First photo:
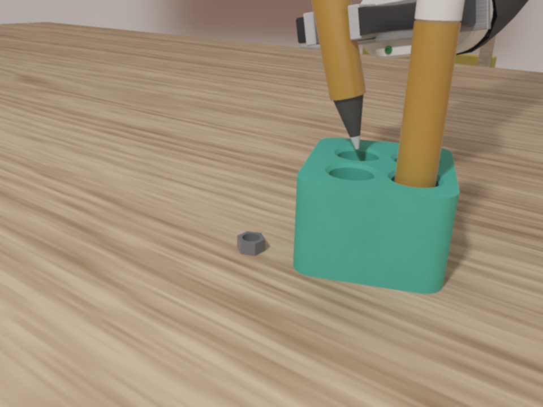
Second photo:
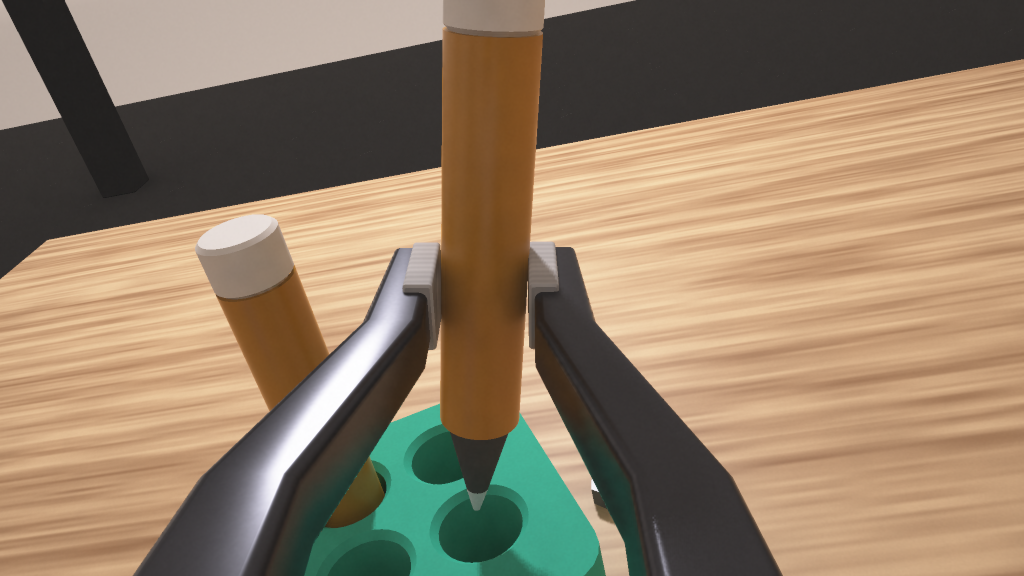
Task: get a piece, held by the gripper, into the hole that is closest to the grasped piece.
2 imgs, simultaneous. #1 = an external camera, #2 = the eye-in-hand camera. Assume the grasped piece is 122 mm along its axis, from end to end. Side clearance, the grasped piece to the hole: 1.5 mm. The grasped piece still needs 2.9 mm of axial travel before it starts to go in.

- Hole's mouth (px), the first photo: (358, 153)
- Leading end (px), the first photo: (357, 148)
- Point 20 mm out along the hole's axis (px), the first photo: (361, 114)
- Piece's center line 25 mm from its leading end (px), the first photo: (348, 99)
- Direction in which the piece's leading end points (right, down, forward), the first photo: [0.22, 0.92, 0.31]
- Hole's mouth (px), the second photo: (478, 521)
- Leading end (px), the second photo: (476, 508)
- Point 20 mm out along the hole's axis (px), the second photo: (459, 461)
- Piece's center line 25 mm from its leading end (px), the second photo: (479, 422)
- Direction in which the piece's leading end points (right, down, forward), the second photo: [-0.05, 0.90, 0.44]
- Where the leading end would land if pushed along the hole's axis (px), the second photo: (479, 516)
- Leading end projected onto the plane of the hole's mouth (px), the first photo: (356, 154)

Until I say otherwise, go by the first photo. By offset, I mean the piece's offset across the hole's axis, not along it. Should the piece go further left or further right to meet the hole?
right

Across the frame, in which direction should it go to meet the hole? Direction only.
right

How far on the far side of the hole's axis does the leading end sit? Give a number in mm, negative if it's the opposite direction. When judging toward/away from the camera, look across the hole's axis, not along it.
-2

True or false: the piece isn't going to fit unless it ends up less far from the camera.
False

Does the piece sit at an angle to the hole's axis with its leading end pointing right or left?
Right

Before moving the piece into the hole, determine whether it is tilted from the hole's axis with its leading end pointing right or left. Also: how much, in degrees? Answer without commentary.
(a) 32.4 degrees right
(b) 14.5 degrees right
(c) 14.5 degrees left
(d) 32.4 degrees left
b

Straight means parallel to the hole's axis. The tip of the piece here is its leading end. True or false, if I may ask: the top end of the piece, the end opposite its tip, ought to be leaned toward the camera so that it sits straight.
True

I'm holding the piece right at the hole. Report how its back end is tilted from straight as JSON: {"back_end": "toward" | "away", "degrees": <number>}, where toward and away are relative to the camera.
{"back_end": "away", "degrees": 1.9}

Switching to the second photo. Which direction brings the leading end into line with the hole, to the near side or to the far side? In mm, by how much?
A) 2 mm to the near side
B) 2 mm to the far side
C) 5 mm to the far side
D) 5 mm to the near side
A
